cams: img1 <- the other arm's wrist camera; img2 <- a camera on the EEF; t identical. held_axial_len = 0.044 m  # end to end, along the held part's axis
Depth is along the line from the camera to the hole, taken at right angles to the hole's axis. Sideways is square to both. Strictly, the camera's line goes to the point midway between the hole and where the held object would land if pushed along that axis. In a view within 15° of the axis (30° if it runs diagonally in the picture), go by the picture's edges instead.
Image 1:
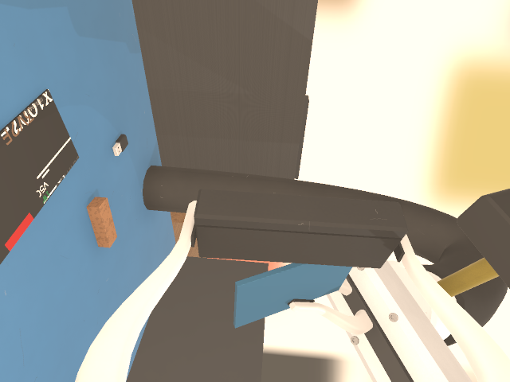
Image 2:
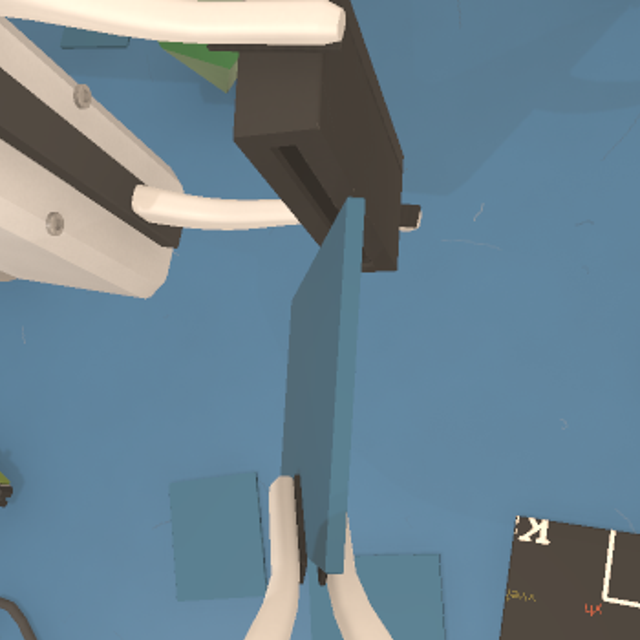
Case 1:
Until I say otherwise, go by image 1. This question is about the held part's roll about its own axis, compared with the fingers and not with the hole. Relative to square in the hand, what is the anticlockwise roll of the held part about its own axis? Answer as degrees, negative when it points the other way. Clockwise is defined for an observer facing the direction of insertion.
0
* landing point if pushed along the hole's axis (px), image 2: [323, 204]
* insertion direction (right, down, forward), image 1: [0.06, -0.65, -0.76]
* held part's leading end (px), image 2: [319, 260]
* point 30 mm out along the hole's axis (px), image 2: [322, 402]
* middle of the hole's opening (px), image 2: [333, 219]
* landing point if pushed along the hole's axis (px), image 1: [308, 249]
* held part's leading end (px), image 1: [304, 261]
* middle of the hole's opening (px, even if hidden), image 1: [290, 248]
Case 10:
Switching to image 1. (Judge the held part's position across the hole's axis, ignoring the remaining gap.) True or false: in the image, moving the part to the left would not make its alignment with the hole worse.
True
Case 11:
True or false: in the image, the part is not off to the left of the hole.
True
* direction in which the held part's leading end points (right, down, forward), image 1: [0.06, -0.65, -0.76]
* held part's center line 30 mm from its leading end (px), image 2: [307, 455]
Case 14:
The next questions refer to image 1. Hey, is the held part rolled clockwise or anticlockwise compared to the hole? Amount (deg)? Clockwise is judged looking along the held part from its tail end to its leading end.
clockwise, 23°
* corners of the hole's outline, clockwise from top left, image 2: [275, 149], [293, 147], [371, 265], [358, 266]
